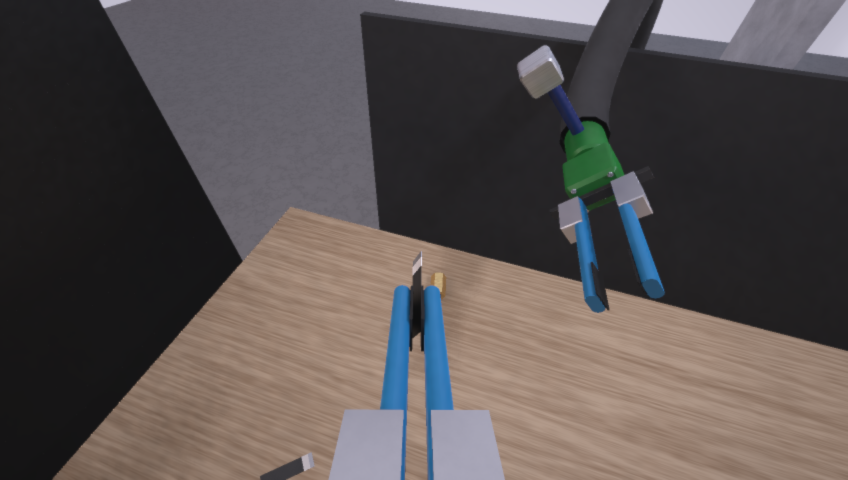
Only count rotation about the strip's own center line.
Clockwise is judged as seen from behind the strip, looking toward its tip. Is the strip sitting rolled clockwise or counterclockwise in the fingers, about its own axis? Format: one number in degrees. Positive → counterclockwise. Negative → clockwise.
-21.2
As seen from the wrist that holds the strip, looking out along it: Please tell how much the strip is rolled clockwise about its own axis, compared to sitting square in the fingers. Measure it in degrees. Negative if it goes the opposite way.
+21.2
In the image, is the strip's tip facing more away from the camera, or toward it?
Away
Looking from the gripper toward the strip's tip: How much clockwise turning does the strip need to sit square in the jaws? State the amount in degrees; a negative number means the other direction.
-21.2
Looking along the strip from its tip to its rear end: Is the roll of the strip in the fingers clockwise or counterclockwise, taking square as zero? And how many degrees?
21.2 deg counterclockwise
